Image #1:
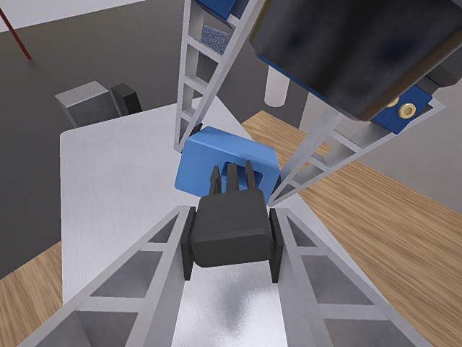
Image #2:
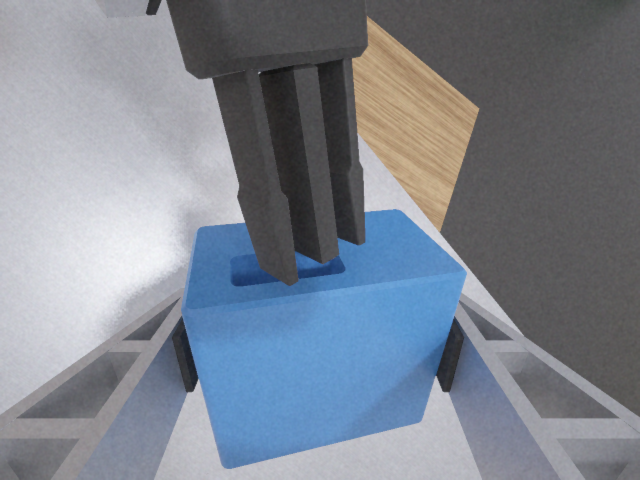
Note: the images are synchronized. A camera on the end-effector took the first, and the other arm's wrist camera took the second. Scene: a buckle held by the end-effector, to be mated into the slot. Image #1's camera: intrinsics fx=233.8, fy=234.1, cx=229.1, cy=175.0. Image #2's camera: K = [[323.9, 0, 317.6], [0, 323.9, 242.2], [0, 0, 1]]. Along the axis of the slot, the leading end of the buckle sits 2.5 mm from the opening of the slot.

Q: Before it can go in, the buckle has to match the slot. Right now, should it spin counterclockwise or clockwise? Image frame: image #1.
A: clockwise
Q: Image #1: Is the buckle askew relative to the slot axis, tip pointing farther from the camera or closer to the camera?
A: Closer
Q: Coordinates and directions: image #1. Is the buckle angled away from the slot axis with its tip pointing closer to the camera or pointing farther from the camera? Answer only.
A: Closer
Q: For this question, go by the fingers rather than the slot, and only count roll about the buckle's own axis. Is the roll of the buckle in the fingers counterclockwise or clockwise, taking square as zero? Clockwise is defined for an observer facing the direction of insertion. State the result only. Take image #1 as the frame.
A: Counterclockwise
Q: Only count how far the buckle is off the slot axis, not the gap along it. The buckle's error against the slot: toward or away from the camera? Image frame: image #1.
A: Toward
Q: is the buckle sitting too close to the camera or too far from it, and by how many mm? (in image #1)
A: too close to the camera, 2.0 mm
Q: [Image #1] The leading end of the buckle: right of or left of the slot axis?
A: Left
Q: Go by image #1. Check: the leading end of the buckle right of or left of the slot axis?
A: Left
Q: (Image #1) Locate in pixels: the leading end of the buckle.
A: (233, 170)
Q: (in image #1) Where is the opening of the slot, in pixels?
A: (241, 175)
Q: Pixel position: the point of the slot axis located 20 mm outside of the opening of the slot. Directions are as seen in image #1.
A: (236, 194)
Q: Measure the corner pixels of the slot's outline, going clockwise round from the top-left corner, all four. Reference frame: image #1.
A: (225, 160), (263, 173), (257, 190), (219, 177)
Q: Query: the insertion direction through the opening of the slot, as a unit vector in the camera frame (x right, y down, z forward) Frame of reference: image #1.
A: [0.13, -0.33, 0.93]
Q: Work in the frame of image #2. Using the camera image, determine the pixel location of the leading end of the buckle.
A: (314, 254)
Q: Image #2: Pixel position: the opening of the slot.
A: (287, 264)
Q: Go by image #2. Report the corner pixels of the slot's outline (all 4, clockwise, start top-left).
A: (230, 256), (333, 245), (348, 272), (230, 287)
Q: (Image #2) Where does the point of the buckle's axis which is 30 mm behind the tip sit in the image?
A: (276, 19)
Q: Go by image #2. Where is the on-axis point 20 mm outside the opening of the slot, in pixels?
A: (282, 134)
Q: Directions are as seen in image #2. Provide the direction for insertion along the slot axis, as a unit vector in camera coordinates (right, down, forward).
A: [-0.02, 0.86, 0.51]
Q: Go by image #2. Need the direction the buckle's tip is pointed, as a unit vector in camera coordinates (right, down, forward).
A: [0.13, 0.88, 0.46]
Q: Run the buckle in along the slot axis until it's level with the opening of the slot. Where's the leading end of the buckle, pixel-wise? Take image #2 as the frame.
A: (314, 267)
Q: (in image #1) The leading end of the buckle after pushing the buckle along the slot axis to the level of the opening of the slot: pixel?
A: (234, 169)
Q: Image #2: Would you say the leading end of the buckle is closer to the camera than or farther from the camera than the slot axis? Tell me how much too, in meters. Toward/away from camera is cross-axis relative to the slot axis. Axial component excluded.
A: Closer, 0.0011 m
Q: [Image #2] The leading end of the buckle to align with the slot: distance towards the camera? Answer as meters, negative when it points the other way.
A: -0.0011
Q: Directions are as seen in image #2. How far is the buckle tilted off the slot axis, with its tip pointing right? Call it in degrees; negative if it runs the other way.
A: 8.4
